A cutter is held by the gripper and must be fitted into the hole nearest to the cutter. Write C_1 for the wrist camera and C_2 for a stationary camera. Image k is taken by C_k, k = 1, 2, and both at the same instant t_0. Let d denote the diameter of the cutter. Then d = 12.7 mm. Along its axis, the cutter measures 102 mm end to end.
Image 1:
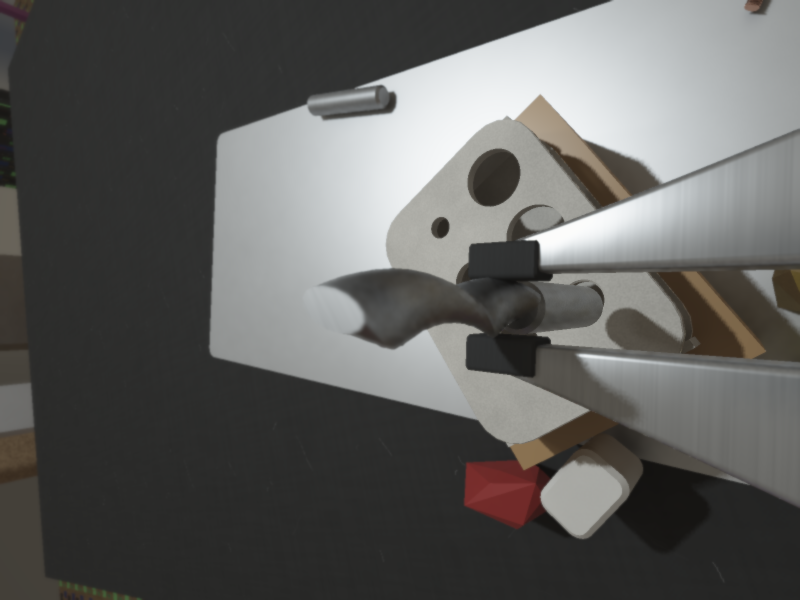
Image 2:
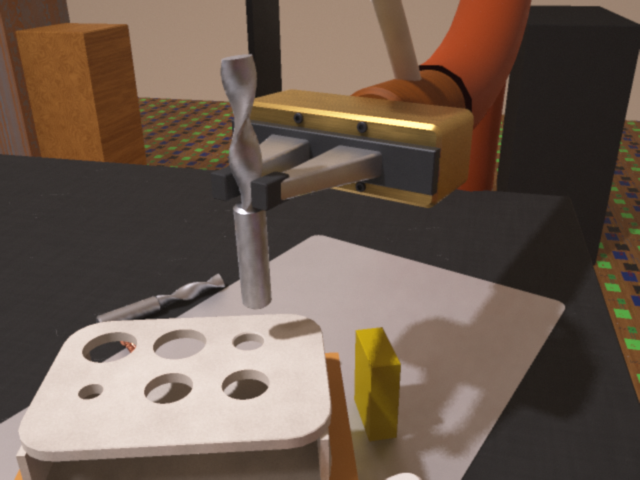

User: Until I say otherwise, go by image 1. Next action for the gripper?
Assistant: Tilt the cutter's rear end 2° to the right, pivoting on its leading end. Move the cutter 4.5 mm to the left and 2.3 mm toward the top of the picture. Then push it straight in.
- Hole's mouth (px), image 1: (583, 300)
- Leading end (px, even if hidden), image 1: (582, 306)
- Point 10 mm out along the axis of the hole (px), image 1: (574, 299)
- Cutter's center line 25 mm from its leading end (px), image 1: (551, 307)
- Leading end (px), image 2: (257, 302)
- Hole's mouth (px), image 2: (248, 340)
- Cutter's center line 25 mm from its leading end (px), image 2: (252, 251)
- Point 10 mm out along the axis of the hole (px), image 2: (247, 321)
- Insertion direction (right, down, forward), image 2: [0.01, 0.91, 0.42]
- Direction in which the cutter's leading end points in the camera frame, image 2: [0.02, 0.89, 0.46]
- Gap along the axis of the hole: 17.6 mm
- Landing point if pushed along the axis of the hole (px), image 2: (259, 337)
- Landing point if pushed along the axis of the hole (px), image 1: (597, 307)
